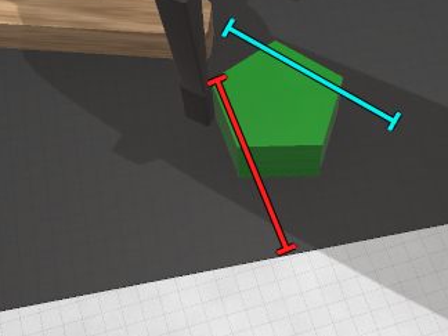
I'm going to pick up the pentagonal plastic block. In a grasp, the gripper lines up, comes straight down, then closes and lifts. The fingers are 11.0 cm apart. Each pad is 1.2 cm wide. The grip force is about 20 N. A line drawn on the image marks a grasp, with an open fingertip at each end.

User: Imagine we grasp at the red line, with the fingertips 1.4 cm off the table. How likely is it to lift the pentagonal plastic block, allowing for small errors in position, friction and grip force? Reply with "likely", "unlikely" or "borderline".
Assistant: likely
